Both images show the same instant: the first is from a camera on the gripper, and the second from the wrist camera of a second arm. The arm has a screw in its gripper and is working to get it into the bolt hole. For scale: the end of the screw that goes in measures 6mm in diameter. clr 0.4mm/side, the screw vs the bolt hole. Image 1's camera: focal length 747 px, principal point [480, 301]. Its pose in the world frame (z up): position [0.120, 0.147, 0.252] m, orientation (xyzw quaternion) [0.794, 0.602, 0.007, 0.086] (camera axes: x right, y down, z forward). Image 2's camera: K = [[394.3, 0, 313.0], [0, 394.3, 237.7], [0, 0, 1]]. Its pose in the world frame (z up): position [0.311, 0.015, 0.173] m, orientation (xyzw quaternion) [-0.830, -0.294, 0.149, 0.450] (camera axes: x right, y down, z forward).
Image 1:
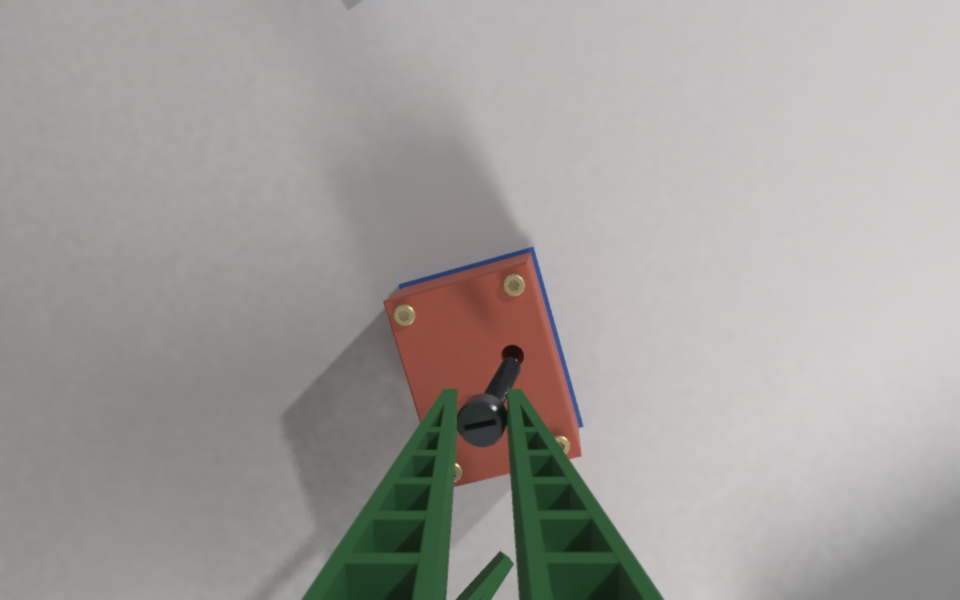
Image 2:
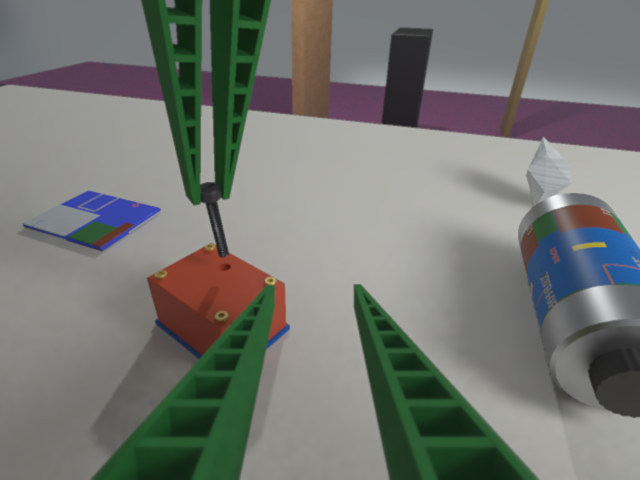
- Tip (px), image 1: [510, 367]
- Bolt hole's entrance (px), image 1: [512, 356]
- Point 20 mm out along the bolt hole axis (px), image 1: [508, 372]
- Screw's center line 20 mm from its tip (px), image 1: [498, 390]
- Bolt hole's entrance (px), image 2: [224, 267]
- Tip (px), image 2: [223, 254]
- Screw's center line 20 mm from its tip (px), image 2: [216, 225]
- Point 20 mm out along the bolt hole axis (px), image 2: [220, 237]
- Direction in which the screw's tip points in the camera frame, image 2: [0.03, 0.76, 0.65]
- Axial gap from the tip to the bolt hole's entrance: 10 mm
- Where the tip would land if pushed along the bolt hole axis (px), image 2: [225, 267]
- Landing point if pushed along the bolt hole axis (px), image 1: [512, 359]

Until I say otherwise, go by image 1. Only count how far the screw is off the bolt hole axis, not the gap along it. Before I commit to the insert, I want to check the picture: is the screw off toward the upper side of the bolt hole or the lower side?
It's off toward the lower side in the picture.

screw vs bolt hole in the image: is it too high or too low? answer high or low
low

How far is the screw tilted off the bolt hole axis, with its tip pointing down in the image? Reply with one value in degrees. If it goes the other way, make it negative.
-5

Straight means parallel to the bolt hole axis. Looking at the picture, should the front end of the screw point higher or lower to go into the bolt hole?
lower

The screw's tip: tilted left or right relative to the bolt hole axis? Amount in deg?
6° right
